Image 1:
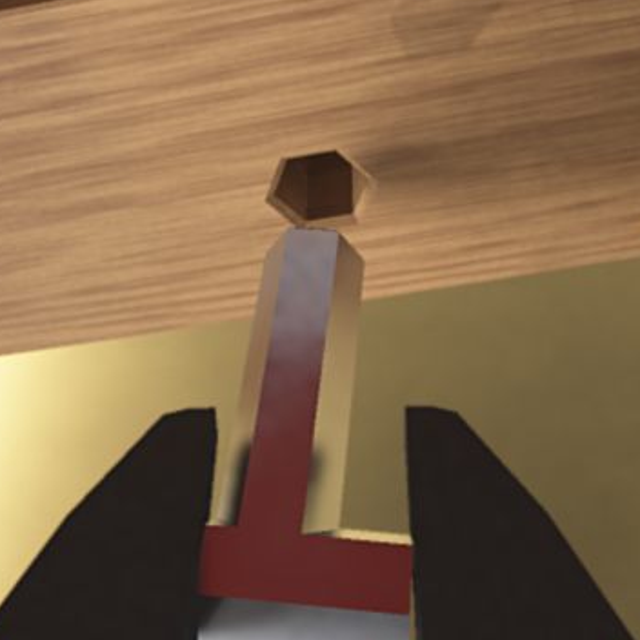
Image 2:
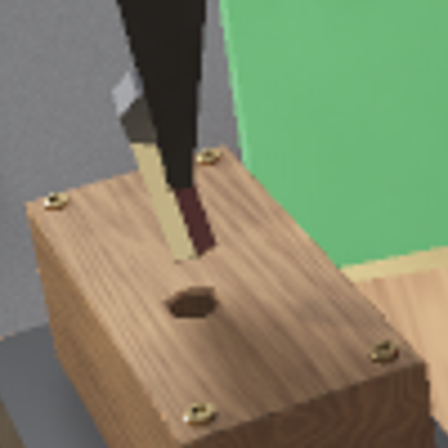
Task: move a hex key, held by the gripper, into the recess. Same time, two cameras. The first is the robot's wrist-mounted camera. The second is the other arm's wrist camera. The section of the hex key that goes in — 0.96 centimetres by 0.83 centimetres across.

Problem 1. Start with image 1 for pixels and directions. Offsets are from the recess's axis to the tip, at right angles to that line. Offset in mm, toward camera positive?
1.7 mm
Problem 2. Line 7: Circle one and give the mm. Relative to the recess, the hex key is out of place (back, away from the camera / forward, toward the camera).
Forward, toward the camera, 1.7 mm
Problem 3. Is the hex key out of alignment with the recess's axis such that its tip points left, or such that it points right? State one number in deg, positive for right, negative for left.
6
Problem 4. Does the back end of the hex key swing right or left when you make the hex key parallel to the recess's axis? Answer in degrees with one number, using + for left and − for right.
-6
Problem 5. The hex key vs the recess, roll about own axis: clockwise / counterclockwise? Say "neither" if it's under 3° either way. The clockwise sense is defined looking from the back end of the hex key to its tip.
clockwise
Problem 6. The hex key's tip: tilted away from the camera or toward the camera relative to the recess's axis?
toward
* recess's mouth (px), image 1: (320, 191)
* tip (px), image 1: (315, 251)
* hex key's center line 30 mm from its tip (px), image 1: (269, 582)
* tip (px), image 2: (194, 250)
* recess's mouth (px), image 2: (194, 302)
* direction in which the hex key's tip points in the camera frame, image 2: [0.28, 0.89, 0.34]
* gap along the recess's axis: 10.6 mm
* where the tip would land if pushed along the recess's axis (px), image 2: (202, 299)
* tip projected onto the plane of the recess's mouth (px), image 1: (317, 179)
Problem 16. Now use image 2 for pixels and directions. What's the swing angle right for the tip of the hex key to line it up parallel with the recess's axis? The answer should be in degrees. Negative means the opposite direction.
-10
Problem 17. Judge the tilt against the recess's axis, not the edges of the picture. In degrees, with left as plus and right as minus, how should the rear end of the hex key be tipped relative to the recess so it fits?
-10°
